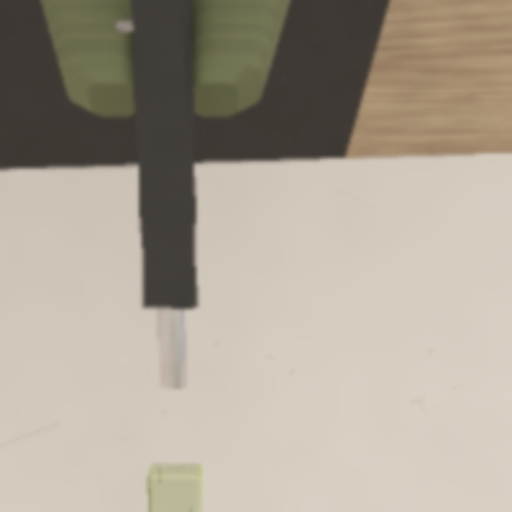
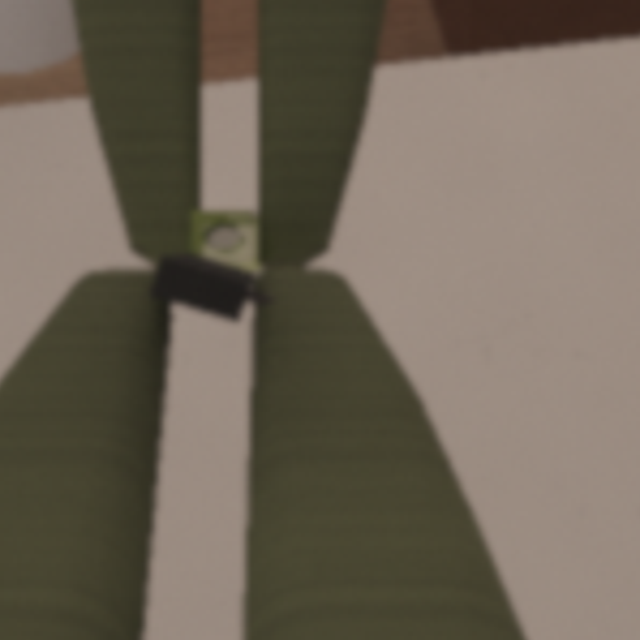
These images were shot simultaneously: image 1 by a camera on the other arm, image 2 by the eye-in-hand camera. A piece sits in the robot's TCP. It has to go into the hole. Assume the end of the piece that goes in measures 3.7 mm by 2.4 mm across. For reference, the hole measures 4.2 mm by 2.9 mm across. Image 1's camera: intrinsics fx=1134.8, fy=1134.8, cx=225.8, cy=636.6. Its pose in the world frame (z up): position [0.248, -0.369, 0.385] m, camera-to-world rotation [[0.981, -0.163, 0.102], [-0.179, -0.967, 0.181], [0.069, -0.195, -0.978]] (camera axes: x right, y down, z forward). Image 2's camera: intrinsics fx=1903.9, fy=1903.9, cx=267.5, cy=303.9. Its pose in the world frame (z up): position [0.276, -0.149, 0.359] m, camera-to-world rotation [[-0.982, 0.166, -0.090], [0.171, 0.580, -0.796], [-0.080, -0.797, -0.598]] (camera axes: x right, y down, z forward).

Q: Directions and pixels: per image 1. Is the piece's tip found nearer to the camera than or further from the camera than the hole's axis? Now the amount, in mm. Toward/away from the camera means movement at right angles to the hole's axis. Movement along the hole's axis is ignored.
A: 4.5 mm further

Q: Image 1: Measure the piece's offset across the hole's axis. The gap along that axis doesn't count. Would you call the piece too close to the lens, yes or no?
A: No

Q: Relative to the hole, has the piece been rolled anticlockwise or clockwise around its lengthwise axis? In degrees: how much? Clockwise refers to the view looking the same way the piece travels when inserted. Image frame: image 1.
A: Can't tell exactly from this view: somewhere between 43.0° clockwise and 13.0° clockwise. A closer look or another angle would help.

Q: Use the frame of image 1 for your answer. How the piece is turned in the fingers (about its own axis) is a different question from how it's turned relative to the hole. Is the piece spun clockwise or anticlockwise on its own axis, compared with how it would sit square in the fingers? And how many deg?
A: Hard to tell from this view: somewhere between 28.0° clockwise and 2.0° anticlockwise. A closer look or another angle would help.

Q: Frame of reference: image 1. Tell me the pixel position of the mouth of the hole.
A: [174, 468]

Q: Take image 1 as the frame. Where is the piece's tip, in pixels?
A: [173, 387]

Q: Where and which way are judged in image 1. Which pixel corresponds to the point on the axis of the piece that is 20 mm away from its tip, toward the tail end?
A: [168, 226]

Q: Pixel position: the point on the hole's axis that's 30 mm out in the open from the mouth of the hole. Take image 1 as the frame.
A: [169, 229]

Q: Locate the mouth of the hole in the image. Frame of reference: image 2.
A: [222, 236]

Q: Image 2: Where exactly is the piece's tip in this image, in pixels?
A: [221, 275]

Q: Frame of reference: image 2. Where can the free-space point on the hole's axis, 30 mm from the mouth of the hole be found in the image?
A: [210, 221]

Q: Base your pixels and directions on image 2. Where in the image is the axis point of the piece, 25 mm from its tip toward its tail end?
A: [214, 279]

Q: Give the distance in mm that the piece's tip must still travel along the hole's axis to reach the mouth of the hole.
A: 9.8 mm

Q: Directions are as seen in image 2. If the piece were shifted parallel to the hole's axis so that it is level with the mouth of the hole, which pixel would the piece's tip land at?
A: [224, 277]

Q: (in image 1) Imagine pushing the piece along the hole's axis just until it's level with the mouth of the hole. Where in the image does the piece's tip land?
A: [174, 458]

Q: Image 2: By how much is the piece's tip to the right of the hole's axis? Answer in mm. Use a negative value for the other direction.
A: 0.2

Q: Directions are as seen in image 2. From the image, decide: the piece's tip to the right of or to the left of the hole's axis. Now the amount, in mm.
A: 0.2 mm right
